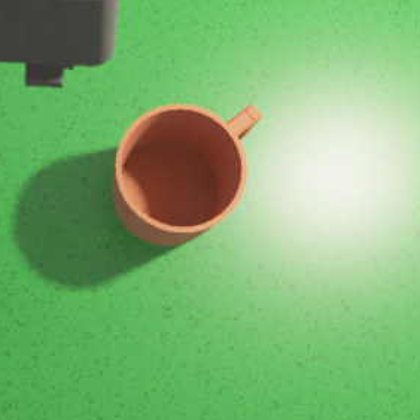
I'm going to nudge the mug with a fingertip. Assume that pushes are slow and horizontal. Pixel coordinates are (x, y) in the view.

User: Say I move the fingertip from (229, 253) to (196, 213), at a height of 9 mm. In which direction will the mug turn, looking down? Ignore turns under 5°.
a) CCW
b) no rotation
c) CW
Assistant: b
